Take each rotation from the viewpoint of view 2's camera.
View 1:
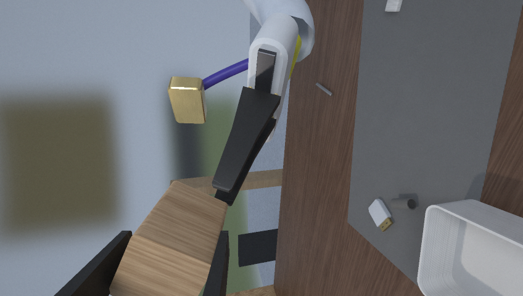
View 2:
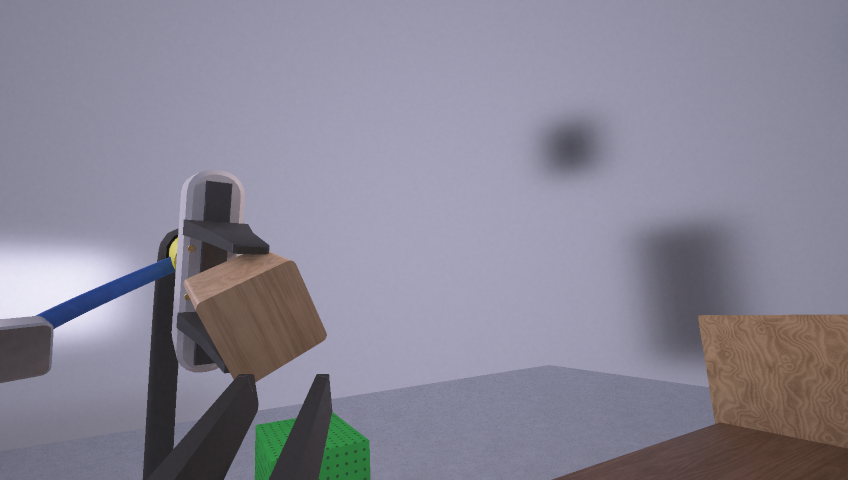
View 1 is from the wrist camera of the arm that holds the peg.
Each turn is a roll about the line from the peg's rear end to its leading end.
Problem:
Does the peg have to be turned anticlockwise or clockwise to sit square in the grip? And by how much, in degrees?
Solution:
clockwise, 28 degrees
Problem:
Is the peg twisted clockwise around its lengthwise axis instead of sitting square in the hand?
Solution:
no
